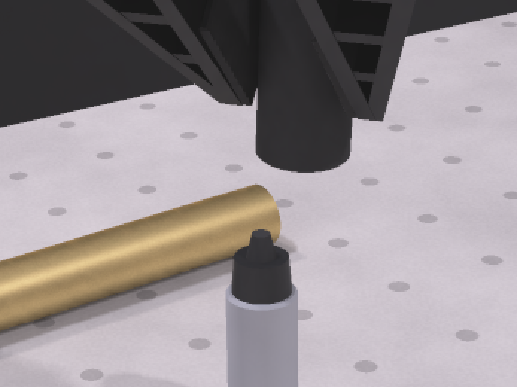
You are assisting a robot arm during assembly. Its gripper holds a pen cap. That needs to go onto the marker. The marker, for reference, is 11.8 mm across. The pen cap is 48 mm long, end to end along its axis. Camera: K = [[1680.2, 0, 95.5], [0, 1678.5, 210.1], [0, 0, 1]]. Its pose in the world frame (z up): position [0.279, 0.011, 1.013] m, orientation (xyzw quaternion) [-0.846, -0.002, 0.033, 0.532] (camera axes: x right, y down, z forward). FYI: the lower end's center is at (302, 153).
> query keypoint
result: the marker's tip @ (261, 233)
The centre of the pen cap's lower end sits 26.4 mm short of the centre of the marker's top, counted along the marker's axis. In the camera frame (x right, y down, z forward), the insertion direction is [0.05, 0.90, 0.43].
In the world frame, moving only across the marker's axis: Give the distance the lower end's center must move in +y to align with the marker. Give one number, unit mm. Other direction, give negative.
+22.5
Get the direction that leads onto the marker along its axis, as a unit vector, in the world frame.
[0.00, 0.00, -1.00]
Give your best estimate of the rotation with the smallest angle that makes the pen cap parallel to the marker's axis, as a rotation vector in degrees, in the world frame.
[-1, -2, 0]
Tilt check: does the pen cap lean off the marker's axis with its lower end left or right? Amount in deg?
left, 2.3°
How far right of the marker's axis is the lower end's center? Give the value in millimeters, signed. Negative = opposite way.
+7.6
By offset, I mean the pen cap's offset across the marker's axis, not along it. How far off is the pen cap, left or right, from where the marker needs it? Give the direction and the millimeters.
7.6 mm right
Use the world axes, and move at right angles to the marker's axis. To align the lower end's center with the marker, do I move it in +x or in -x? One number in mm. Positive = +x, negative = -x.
-6.3
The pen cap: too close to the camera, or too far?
Too close
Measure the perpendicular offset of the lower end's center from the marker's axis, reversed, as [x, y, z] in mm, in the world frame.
[-6.3, 22.5, 0.0]
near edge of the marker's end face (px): (261, 237)
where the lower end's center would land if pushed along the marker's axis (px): (302, 288)
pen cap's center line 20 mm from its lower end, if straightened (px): (302, 43)
